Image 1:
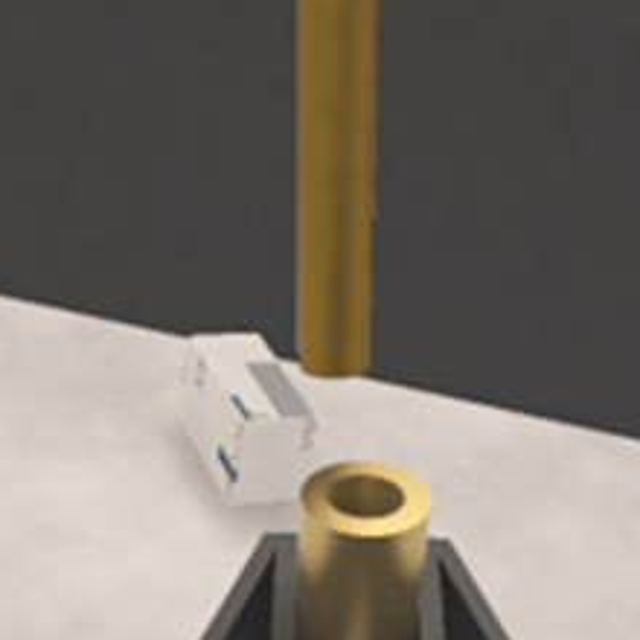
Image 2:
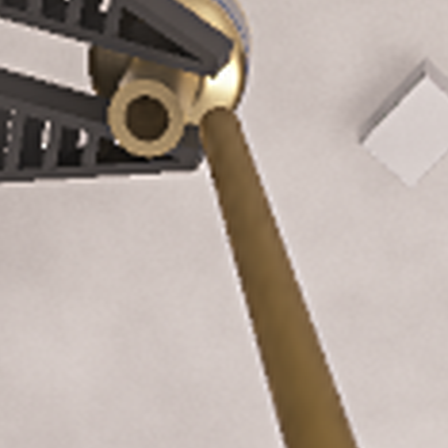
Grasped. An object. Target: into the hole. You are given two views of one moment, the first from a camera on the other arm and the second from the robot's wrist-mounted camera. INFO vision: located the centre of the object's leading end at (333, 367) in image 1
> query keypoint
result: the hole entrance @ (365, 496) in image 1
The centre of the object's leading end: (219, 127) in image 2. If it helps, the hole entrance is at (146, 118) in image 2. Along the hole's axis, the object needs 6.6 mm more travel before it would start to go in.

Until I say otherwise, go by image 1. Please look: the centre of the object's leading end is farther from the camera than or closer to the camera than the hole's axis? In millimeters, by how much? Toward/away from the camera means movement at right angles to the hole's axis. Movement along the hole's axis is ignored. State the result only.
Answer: 11 mm farther

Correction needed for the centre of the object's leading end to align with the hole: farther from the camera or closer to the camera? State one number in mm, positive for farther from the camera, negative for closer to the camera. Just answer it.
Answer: -11

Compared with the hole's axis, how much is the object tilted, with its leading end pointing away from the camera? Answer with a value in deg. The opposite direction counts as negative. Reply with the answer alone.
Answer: -8

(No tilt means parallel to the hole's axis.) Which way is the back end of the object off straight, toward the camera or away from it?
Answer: Away from the camera, by 8°.
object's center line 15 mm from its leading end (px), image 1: (335, 200)
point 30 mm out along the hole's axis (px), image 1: (392, 155)
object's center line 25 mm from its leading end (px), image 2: (234, 172)
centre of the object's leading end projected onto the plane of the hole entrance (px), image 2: (222, 117)
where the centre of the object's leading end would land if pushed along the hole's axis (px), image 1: (330, 428)

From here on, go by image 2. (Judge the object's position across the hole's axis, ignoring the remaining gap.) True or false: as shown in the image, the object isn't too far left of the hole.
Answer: True

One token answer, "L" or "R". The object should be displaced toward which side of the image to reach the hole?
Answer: L
